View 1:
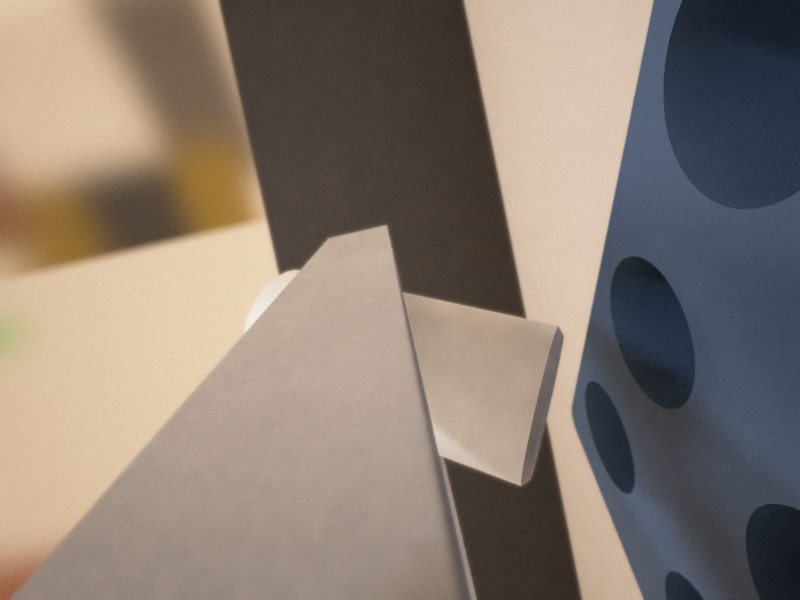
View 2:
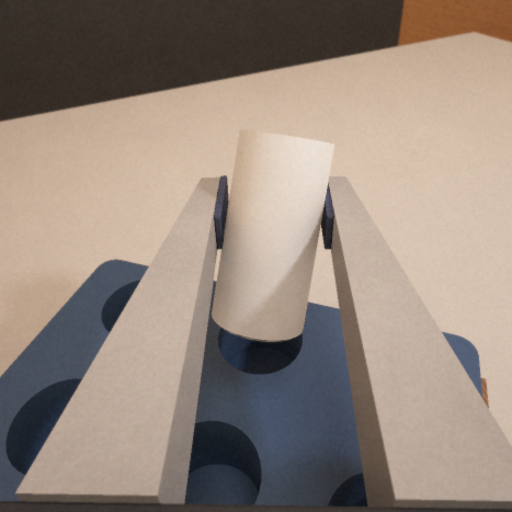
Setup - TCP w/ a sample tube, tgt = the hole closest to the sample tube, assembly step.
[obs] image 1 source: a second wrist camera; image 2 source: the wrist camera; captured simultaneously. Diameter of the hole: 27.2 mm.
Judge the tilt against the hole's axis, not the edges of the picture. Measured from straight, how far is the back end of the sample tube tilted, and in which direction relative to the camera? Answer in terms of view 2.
28.0°, away from the camera
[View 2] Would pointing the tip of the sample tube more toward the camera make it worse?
Yes
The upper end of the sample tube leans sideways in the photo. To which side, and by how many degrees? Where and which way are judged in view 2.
Right, 10.8°
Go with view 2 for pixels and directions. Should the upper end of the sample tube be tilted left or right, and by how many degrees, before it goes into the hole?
Left, 10.8 degrees
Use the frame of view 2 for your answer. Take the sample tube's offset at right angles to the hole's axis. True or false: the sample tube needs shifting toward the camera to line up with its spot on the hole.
False
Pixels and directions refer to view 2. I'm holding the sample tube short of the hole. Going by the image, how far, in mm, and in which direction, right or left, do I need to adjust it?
0.8 mm, right
